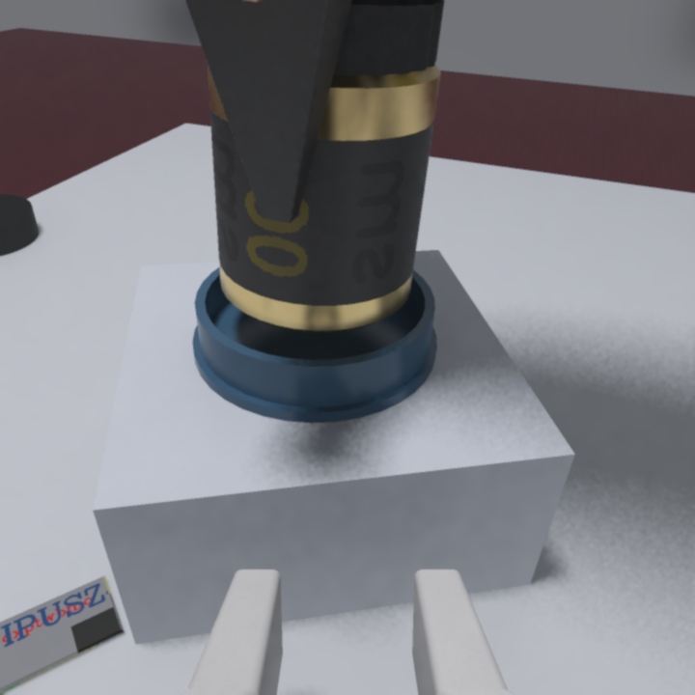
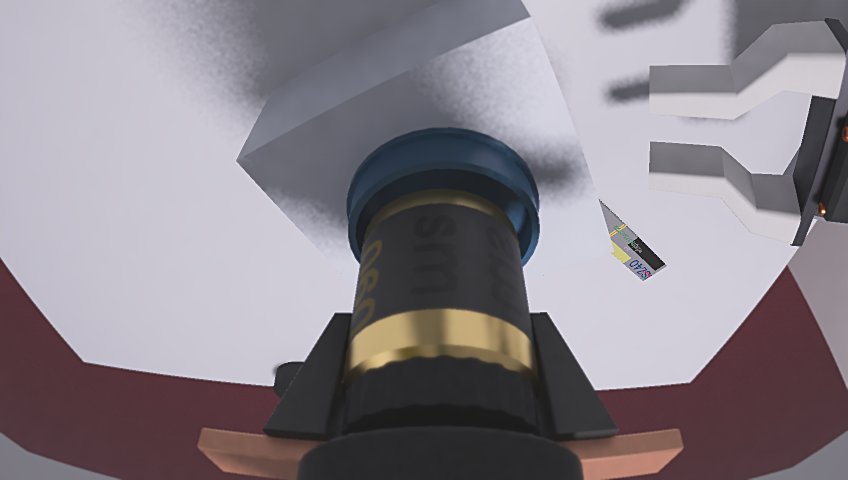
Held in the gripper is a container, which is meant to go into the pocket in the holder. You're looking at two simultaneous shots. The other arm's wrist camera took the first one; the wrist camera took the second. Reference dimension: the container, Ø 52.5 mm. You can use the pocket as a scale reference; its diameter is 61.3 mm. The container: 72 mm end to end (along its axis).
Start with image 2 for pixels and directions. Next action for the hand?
It's lined up and straight, so slide it straight in.
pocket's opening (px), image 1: [316, 294]
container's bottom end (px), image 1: [316, 285]
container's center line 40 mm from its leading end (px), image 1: [322, 140]
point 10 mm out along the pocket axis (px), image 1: [316, 263]
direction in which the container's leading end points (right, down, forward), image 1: [-0.06, 0.82, 0.57]
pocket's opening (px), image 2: [444, 239]
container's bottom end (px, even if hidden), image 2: [440, 245]
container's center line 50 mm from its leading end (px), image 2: [440, 373]
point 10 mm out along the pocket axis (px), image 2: [445, 261]
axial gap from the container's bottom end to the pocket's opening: 0.24 cm
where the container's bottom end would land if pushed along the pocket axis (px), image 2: [440, 240]
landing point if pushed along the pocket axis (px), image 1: [316, 292]
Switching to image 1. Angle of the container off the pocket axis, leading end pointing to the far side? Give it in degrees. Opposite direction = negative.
-1
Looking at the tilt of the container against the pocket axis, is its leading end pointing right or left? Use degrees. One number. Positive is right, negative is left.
-2
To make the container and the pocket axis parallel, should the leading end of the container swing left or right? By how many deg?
right, 2°
